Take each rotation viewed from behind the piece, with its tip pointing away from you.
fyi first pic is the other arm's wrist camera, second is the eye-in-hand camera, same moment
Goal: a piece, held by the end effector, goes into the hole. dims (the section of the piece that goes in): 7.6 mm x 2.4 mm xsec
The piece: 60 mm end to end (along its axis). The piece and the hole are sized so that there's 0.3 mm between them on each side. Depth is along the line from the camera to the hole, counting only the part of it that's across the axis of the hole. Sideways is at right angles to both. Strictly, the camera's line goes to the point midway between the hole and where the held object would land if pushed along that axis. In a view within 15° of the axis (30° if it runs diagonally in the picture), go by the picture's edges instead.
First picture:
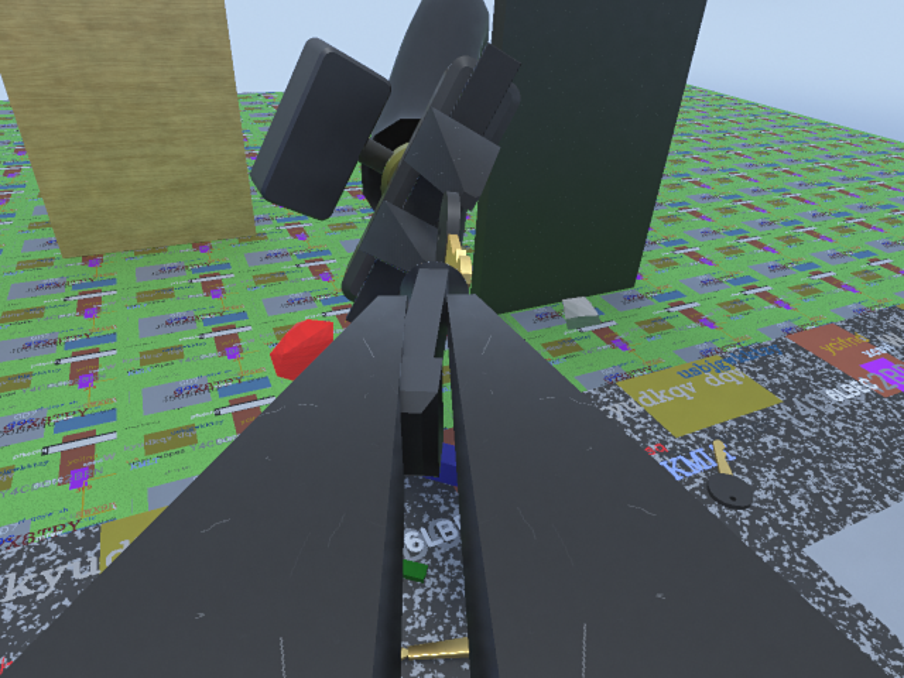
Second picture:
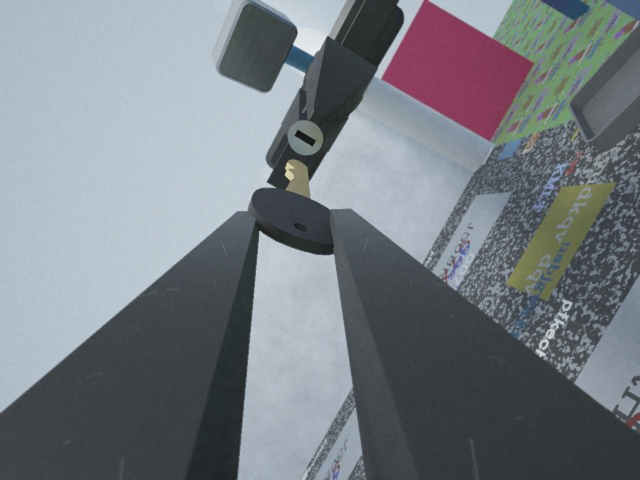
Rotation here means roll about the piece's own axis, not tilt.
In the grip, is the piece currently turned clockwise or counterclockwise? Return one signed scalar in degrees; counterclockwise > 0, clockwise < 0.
-23
